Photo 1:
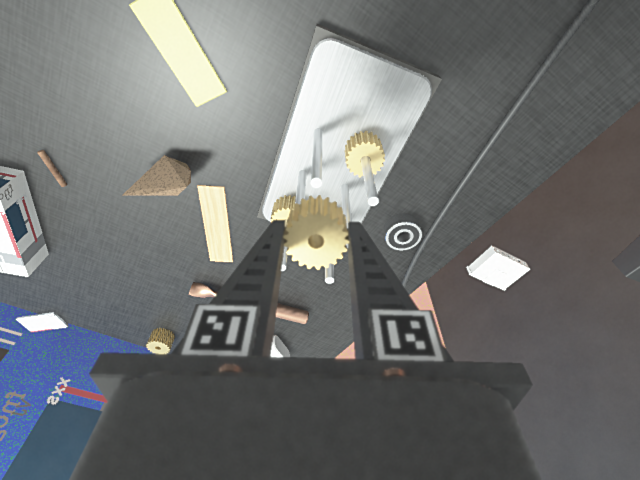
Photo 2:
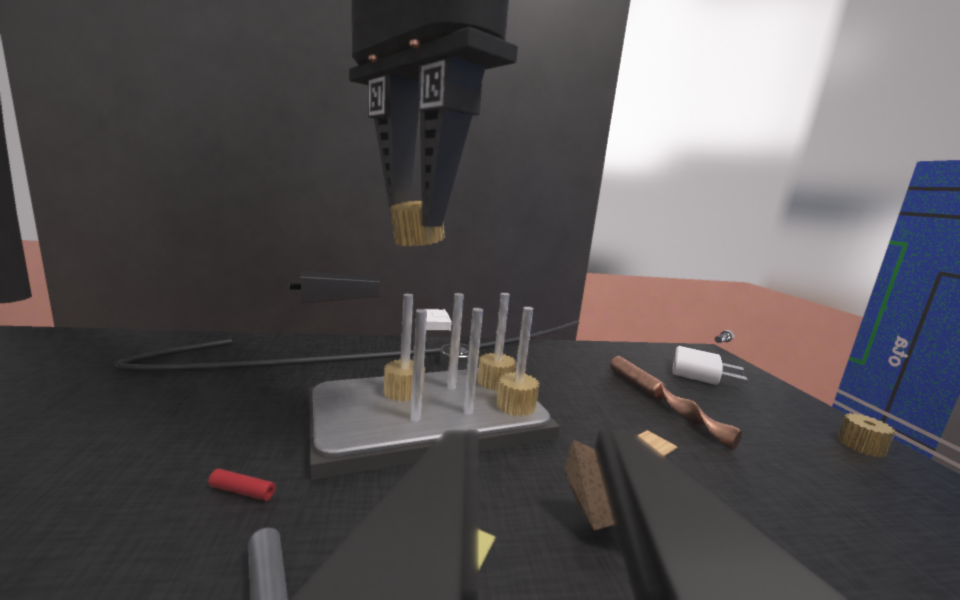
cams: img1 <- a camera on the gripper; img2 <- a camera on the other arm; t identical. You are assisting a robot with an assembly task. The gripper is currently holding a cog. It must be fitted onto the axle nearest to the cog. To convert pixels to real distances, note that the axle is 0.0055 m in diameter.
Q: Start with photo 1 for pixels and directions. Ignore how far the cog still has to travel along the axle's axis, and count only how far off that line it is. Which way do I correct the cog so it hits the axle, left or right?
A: left
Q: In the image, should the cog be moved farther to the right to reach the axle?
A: No
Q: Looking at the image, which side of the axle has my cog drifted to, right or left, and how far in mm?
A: Right, 1 mm
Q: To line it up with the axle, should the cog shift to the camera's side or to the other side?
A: the other side
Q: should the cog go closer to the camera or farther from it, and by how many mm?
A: farther from the camera, 3 mm
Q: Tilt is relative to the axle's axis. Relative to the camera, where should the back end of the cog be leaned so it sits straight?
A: Away from the camera
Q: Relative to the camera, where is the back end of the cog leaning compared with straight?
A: Toward the camera
